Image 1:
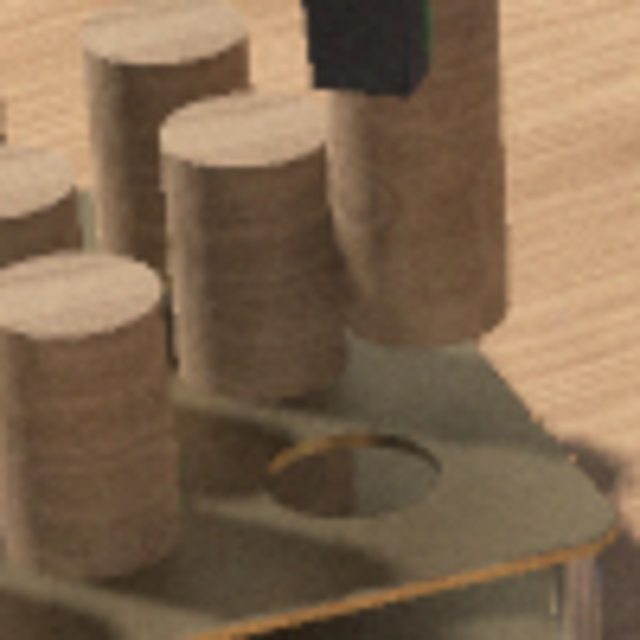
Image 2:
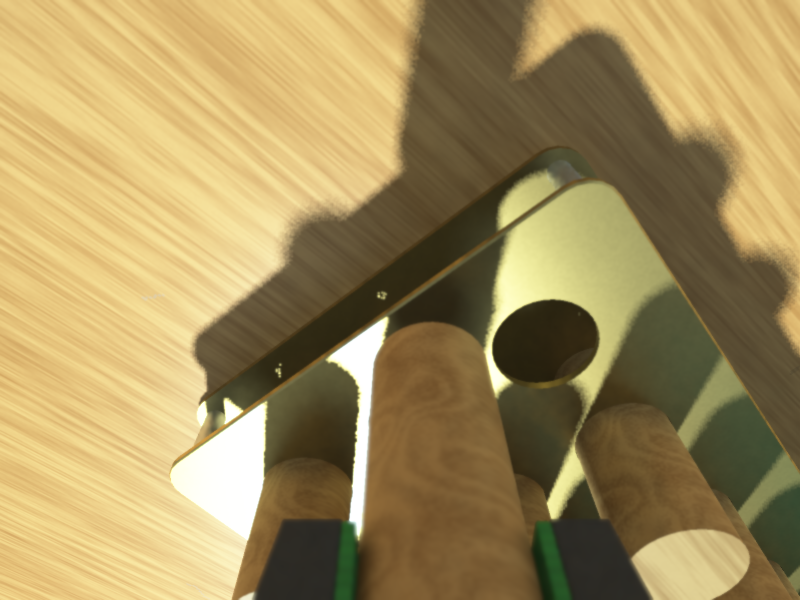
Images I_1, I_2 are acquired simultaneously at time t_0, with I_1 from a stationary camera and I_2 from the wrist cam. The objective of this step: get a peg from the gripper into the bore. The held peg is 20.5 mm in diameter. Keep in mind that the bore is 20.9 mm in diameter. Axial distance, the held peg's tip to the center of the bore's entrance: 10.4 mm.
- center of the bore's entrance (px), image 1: (352, 475)
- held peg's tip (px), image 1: (423, 309)
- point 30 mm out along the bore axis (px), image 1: (337, 244)
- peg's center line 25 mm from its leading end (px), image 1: (414, 117)
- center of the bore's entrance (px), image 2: (545, 345)
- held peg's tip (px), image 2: (430, 371)
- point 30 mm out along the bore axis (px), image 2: (589, 460)
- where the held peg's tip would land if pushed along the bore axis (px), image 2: (427, 339)
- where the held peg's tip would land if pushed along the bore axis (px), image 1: (428, 386)
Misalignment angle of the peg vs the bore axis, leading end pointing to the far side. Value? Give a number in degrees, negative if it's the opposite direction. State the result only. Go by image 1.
0
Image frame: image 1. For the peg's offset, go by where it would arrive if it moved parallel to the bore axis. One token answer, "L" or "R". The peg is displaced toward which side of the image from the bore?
R
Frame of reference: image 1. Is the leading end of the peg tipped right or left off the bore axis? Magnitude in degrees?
0°
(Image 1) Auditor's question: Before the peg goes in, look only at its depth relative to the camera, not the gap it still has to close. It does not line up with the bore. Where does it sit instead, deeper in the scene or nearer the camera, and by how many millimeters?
Deeper in the scene, 21 mm
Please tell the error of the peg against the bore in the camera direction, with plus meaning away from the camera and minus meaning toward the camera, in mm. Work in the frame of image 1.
+21 mm
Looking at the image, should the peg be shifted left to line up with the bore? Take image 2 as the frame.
No
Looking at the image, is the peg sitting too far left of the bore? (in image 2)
Yes
